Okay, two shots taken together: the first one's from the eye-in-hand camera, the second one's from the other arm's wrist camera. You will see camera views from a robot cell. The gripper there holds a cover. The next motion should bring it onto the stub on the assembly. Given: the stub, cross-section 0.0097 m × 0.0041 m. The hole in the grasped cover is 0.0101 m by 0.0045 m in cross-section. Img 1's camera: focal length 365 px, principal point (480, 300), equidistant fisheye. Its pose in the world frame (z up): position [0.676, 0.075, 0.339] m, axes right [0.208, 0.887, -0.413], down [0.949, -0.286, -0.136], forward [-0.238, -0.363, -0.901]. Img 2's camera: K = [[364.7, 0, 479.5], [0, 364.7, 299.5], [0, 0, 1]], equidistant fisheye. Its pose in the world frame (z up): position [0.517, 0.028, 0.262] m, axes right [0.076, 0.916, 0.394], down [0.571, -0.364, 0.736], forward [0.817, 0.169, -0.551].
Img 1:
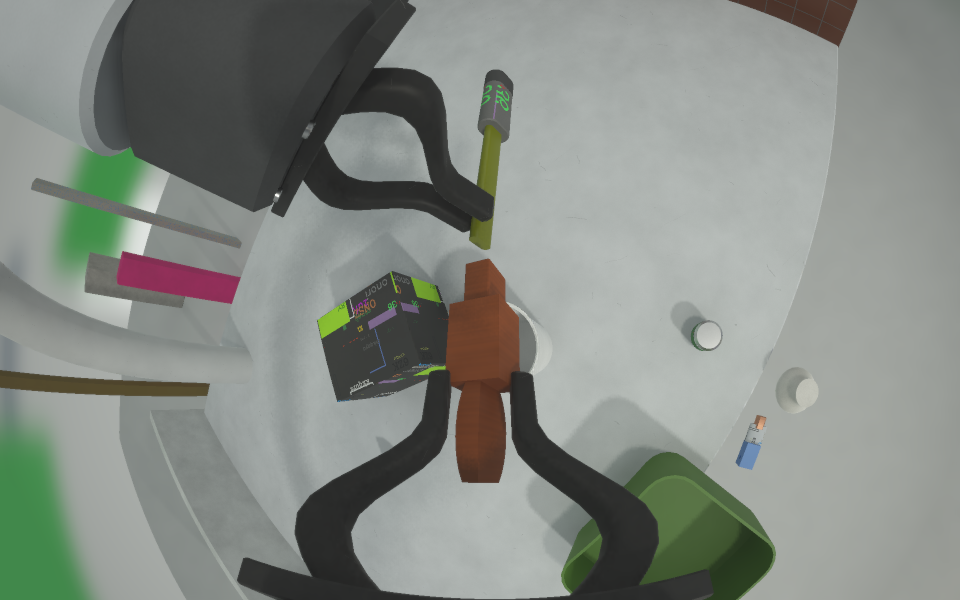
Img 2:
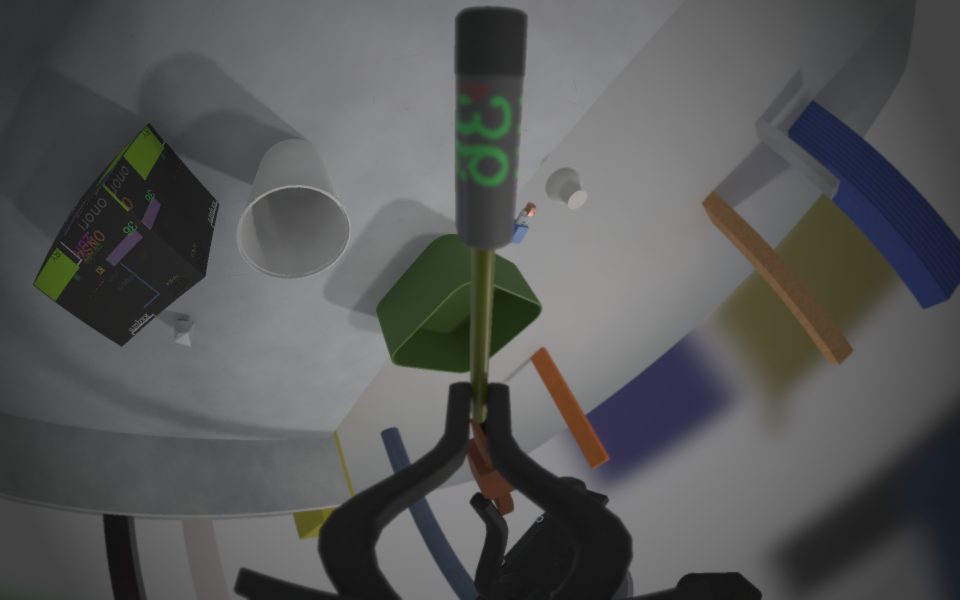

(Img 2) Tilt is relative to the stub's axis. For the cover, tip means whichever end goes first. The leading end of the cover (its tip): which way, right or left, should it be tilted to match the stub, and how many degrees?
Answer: Right, 7°
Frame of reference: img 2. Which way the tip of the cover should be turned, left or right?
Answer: It should be turned to the right.
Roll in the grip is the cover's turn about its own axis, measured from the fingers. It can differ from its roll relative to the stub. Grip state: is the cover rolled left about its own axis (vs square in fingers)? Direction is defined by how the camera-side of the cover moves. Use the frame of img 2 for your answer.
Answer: Yes
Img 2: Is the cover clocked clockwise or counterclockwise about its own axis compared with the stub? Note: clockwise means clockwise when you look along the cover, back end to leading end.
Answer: Clockwise
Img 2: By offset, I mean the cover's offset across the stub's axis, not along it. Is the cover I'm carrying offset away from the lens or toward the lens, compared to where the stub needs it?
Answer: It's offset away from the lens.
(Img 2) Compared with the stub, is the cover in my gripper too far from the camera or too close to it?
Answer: It's too far from the camera.
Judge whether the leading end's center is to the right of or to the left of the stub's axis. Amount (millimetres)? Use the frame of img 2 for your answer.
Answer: 3.9 mm right
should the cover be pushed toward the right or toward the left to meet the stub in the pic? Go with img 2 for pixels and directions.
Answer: toward the left
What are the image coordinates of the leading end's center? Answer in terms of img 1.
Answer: (486, 271)
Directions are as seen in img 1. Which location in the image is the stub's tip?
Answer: (479, 243)
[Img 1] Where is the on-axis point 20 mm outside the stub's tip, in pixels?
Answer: (473, 295)
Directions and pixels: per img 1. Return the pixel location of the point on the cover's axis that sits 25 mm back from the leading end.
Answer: (484, 341)
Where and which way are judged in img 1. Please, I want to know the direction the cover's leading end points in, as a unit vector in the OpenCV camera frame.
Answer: [0.02, -0.88, 0.47]
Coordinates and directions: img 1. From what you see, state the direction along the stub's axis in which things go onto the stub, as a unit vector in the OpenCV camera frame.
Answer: [0.10, -0.92, 0.38]
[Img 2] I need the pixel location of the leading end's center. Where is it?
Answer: (488, 429)
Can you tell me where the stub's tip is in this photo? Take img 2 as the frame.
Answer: (477, 410)
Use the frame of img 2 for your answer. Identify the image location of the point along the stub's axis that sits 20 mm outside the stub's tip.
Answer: (476, 443)
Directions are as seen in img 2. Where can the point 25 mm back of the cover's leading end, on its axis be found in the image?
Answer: (493, 463)
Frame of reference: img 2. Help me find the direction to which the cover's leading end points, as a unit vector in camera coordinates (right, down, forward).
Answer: [-0.10, -0.81, -0.58]
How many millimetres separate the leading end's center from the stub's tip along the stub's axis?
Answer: 12.1 mm
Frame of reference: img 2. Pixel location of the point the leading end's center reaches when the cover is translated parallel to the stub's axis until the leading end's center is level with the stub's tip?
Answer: (490, 408)
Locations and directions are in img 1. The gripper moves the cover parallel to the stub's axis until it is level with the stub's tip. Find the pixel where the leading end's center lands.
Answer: (489, 240)
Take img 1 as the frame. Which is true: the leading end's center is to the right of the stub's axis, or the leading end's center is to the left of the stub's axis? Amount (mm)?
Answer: 3.2 mm right
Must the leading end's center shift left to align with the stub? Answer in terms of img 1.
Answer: Yes
